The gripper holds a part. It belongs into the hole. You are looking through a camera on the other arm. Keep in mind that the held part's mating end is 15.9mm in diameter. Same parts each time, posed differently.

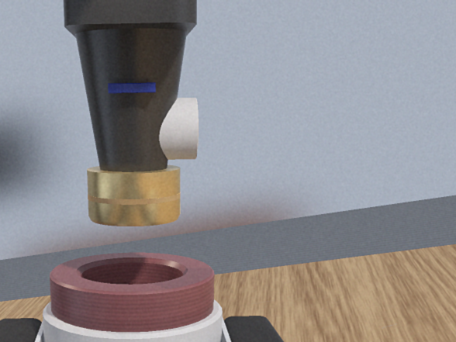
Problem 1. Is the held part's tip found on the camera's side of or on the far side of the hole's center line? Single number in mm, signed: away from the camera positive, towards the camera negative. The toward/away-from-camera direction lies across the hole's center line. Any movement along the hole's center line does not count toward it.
-0.5
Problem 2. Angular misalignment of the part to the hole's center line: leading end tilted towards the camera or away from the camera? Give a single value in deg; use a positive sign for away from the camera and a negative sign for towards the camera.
0
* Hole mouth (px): (131, 269)
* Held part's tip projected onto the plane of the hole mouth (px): (134, 270)

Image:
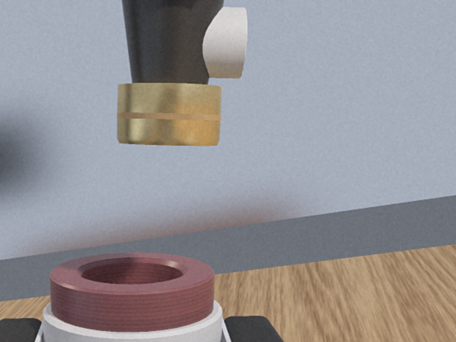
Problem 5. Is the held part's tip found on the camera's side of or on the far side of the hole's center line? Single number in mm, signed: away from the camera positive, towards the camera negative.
-10.2
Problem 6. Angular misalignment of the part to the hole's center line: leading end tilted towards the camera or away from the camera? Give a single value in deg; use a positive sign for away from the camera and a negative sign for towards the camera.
-2
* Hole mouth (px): (131, 269)
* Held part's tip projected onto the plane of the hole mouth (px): (167, 284)

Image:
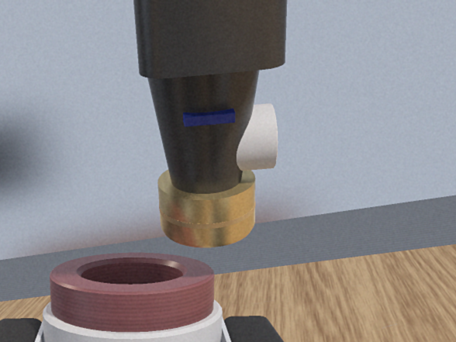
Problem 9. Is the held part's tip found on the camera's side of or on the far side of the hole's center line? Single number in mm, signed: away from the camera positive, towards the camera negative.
-2.4
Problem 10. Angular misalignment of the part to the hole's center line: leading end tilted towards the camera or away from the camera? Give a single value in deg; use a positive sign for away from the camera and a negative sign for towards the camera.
+17
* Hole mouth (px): (131, 269)
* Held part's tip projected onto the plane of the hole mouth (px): (206, 273)

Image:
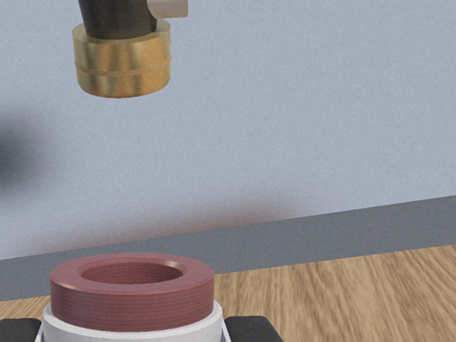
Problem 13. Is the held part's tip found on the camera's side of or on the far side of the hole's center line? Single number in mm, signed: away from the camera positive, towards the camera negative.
+1.8
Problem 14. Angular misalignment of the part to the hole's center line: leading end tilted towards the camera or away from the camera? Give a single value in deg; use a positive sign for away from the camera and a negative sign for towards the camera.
+22
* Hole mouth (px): (131, 269)
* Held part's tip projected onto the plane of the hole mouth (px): (127, 267)
